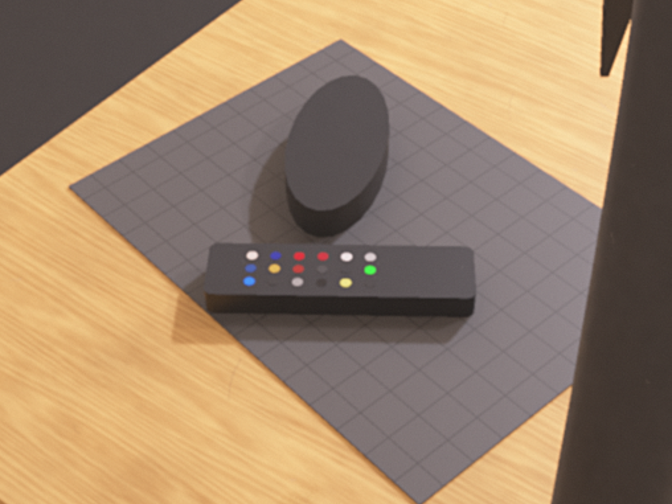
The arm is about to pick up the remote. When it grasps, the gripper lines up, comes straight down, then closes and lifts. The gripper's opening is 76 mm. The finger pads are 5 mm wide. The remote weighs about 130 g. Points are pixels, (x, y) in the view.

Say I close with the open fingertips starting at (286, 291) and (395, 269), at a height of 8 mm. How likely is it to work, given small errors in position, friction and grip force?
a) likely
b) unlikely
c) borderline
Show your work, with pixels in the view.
Way in: a finger hits the remote at (287, 283).
Answer: b
